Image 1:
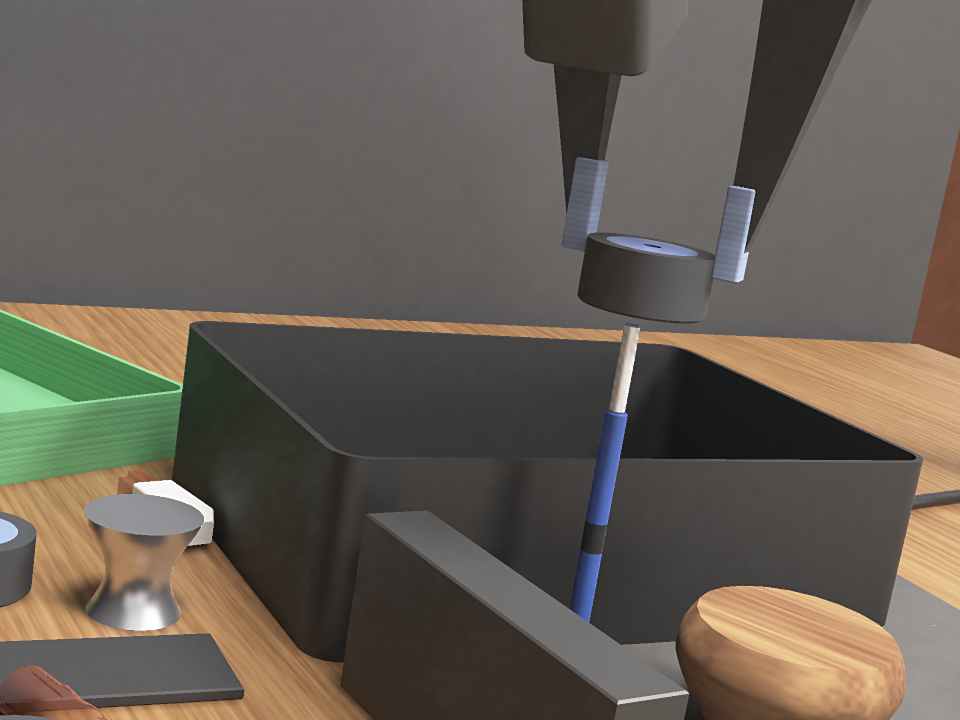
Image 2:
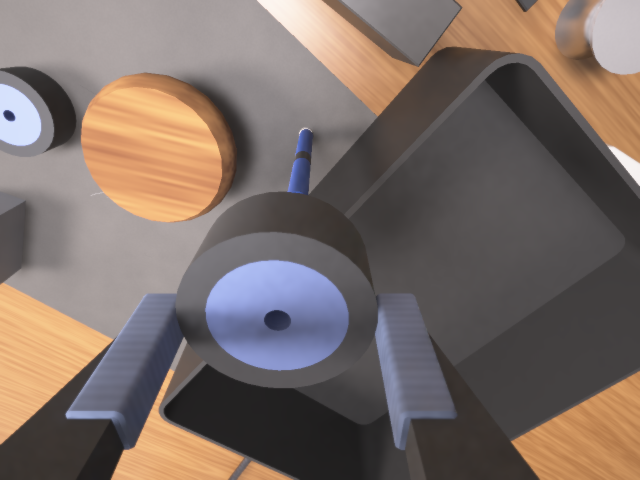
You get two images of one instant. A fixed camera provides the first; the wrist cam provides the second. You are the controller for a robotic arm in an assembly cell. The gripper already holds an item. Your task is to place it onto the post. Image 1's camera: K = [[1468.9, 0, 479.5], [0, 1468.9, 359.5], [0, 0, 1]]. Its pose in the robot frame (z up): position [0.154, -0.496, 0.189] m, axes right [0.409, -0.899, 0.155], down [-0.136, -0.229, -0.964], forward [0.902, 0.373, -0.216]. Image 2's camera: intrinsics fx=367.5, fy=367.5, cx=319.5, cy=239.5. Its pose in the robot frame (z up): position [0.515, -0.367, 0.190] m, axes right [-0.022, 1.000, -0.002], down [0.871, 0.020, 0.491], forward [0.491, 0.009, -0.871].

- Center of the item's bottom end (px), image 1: [640, 308]
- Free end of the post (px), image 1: [632, 324]
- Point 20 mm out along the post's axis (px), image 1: [644, 257]
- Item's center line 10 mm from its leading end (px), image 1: [647, 274]
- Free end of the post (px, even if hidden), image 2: [290, 246]
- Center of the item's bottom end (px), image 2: [285, 266]
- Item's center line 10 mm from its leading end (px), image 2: [281, 292]
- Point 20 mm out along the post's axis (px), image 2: [283, 298]
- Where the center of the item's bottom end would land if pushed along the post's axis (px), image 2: [287, 255]
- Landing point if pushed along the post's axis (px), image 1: [637, 324]
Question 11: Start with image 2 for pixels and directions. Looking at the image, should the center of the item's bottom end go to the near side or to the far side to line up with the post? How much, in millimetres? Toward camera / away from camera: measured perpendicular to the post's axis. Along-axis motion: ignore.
3 mm to the near side
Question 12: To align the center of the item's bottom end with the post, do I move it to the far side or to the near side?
Near side
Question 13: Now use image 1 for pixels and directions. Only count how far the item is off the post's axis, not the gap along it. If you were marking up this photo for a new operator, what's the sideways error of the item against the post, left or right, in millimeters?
Right, 1 mm
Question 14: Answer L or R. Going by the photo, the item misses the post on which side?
R
